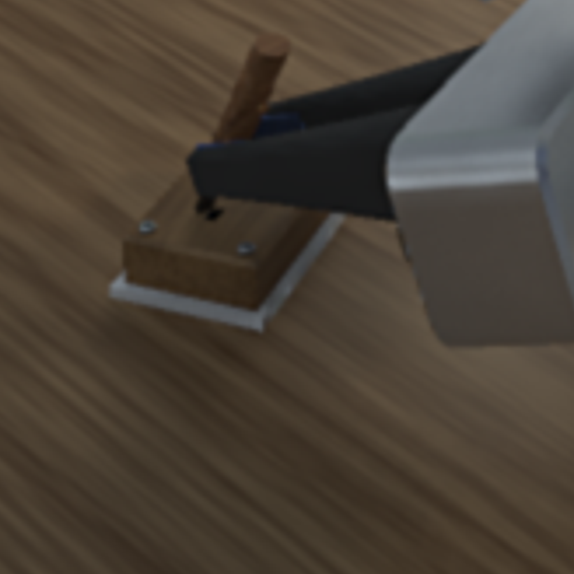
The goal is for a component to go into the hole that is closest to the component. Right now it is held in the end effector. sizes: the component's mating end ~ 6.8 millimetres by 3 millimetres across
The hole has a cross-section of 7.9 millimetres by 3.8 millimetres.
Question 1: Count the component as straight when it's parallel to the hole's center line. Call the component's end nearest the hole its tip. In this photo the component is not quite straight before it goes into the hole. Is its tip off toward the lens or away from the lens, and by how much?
Away from the lens, 10°

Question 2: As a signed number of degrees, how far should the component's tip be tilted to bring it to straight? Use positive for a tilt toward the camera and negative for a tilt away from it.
+10°

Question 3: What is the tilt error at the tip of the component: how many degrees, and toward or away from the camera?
10° away from the camera

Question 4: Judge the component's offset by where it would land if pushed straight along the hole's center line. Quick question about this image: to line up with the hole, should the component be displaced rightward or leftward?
It should be displaced rightward.

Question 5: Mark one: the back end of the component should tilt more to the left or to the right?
left

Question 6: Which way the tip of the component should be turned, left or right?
It should be turned to the right.

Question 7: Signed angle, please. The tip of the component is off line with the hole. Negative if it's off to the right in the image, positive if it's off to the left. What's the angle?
19°
